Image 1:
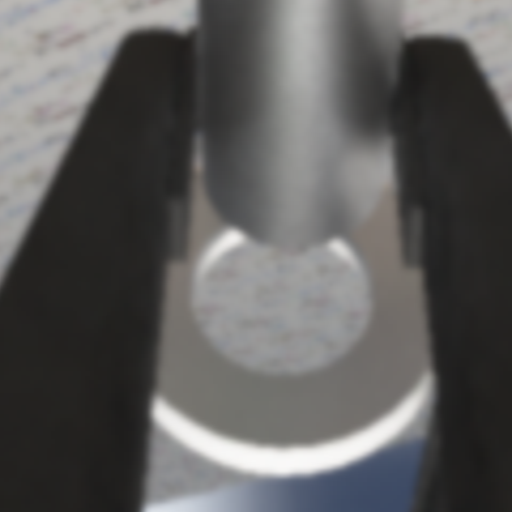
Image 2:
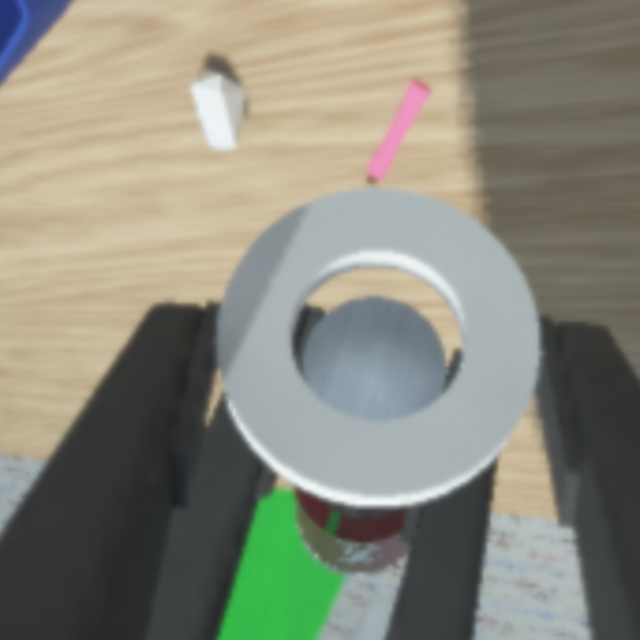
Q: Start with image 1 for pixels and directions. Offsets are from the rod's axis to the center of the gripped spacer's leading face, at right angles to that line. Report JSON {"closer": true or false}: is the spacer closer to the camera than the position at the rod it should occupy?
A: {"closer": true}
